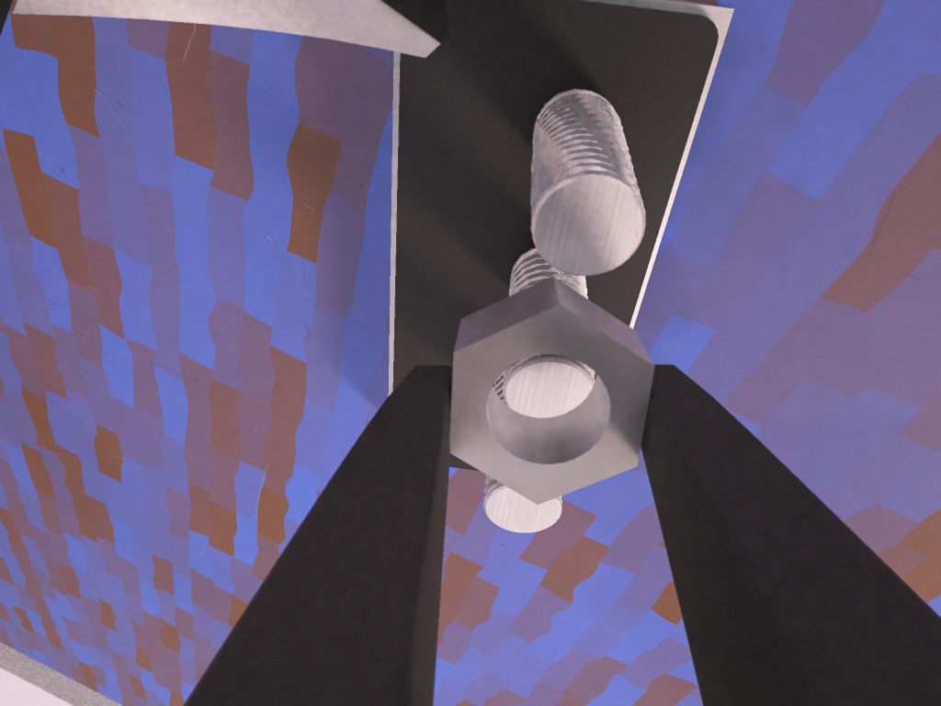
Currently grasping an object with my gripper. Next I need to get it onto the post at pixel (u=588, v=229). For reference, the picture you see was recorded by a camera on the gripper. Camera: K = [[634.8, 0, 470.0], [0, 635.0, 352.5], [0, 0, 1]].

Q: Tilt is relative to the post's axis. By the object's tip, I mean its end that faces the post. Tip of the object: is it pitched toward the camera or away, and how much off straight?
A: Away, 16°

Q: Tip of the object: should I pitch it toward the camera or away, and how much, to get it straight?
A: Toward, 16°

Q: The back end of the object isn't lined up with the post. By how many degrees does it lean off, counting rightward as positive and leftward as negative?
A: +4°

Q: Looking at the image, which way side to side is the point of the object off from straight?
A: Left

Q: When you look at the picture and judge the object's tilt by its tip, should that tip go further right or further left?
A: The tip should go further right.

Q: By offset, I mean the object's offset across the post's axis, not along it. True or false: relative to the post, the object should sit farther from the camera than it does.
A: False

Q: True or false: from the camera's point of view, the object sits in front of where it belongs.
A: False

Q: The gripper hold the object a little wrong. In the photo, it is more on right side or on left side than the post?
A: Left side

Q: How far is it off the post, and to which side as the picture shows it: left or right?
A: 11.1 mm to the left
